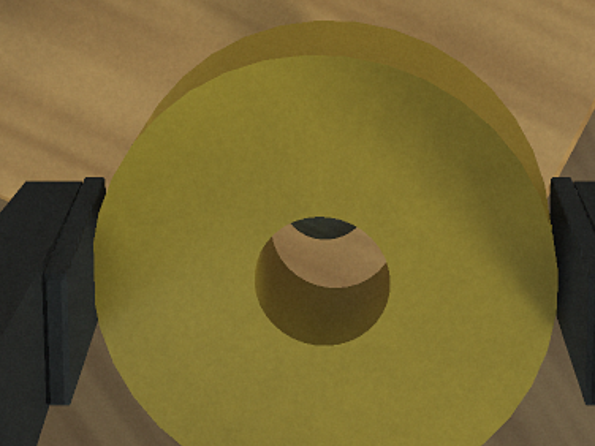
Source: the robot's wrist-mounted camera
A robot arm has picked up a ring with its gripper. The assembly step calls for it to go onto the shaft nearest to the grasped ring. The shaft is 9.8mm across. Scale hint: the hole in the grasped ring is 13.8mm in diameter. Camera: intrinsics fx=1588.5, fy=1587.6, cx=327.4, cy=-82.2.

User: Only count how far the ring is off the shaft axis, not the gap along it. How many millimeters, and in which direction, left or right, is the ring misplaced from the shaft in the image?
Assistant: 0.9 mm, right
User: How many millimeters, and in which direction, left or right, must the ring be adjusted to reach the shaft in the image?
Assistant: 0.9 mm, left
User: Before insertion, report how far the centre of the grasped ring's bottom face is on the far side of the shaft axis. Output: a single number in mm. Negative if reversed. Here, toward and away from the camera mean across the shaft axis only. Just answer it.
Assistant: +2.8
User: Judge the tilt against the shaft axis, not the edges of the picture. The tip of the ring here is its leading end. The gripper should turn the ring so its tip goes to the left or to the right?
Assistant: So the tip goes to the left.
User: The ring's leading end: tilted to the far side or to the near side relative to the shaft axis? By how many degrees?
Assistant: Far side, 0.5°
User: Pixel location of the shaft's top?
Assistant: (325, 197)
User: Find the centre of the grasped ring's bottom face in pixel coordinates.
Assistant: (333, 228)
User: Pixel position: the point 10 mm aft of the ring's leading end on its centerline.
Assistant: (325, 264)
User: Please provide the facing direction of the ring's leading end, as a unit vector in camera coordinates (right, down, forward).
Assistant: [0.08, -0.17, 0.98]
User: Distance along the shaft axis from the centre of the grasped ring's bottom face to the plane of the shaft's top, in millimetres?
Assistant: 2.1 mm
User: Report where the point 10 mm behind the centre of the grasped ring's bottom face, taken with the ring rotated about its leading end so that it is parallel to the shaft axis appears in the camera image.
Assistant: (333, 264)
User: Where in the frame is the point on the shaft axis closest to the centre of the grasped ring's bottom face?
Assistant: (325, 204)
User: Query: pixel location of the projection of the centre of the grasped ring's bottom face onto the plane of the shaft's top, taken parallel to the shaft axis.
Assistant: (333, 221)
